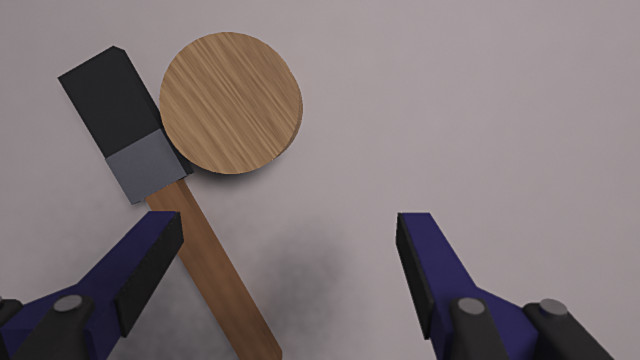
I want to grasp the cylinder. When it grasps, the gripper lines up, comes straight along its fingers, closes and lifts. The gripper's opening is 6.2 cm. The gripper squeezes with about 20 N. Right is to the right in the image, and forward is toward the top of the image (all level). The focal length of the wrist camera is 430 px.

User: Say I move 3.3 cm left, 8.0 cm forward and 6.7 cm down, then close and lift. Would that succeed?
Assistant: No.
